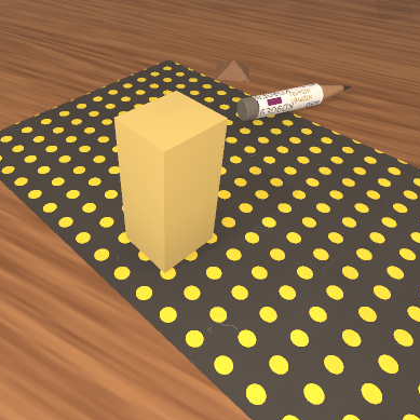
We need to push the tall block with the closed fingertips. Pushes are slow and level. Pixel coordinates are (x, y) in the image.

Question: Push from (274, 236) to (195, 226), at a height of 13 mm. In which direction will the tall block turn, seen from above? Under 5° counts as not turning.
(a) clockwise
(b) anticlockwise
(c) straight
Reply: b
